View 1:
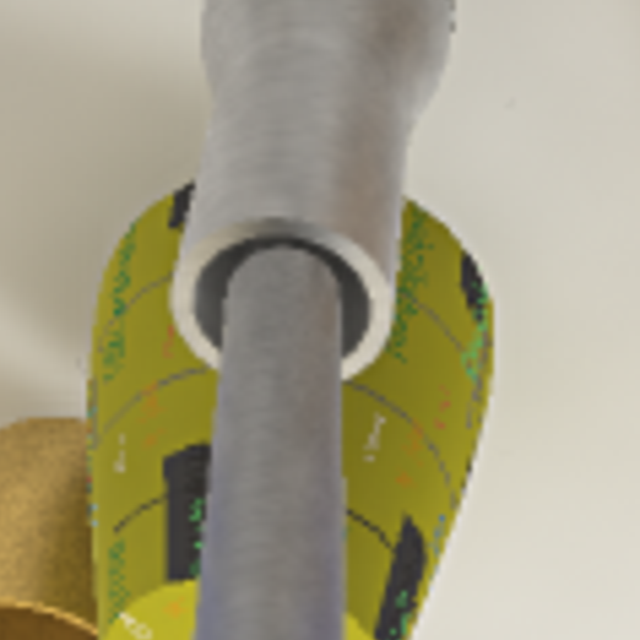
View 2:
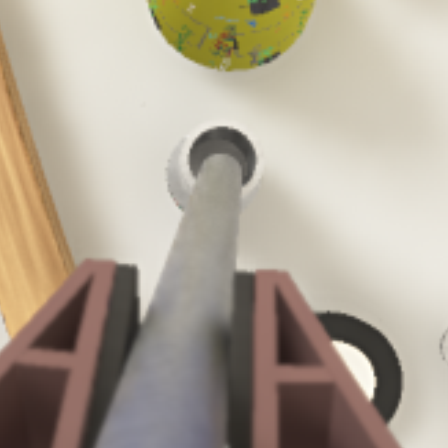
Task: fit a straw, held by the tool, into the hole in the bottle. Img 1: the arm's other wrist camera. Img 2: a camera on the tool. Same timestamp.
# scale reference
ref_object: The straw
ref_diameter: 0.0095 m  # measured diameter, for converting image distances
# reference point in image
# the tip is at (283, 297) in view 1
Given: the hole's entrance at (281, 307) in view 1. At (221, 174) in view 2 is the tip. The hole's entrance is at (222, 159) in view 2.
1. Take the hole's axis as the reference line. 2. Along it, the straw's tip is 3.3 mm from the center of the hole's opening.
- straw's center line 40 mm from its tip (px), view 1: (273, 538)
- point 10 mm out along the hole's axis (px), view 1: (270, 376)
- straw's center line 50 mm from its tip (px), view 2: (212, 214)
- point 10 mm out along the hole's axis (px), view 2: (224, 156)
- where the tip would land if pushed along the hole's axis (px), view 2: (220, 175)
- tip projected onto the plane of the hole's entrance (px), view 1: (287, 275)

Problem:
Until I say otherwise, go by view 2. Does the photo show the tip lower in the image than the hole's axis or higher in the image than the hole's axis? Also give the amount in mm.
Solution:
lower, 4 mm

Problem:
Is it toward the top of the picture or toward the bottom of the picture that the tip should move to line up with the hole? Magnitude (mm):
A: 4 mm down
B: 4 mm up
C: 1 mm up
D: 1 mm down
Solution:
B

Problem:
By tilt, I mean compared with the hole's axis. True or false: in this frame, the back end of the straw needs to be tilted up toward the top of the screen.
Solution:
True

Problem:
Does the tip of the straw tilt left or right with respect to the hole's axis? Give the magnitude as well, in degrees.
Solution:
right, 4.0°

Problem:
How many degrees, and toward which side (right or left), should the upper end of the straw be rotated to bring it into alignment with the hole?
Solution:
4.0° to the right

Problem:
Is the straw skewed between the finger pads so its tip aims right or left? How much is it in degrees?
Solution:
0.0°

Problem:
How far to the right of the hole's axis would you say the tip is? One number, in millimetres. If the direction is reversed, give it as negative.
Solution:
0

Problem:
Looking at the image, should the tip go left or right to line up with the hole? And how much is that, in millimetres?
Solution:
0 mm

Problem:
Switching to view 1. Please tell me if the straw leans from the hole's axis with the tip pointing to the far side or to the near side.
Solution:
far side

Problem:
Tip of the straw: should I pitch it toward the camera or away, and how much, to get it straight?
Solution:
Toward, 12.2°

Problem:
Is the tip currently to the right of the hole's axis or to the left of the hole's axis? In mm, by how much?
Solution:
0 mm
